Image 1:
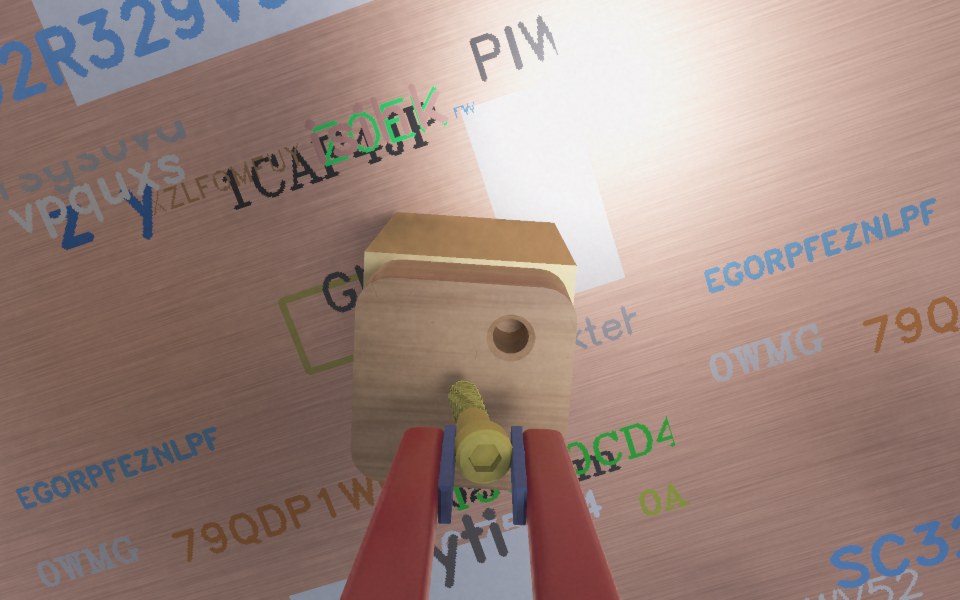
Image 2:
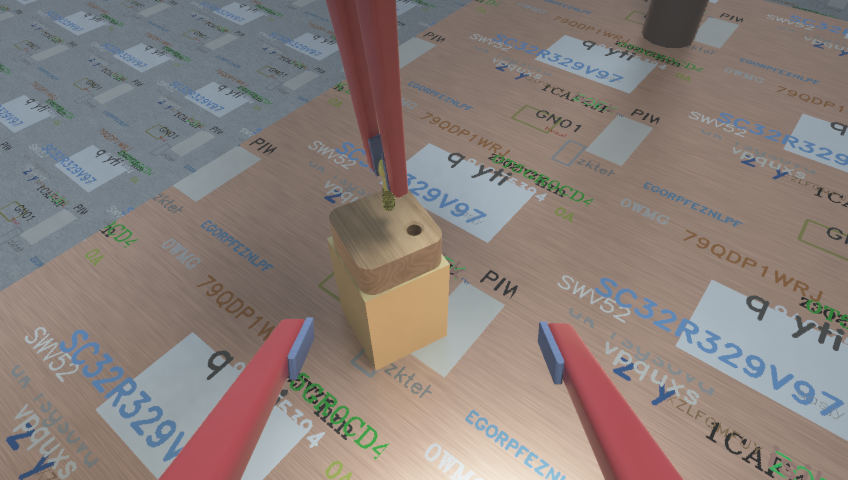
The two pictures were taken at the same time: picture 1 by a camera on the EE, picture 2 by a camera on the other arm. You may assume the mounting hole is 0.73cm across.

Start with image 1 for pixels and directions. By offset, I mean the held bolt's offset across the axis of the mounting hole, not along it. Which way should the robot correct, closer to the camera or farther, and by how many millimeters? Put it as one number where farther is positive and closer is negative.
-7.9 mm
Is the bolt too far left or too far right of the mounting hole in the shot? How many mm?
Left, 9.3 mm
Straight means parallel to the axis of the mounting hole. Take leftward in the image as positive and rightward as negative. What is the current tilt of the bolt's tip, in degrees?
8.4°
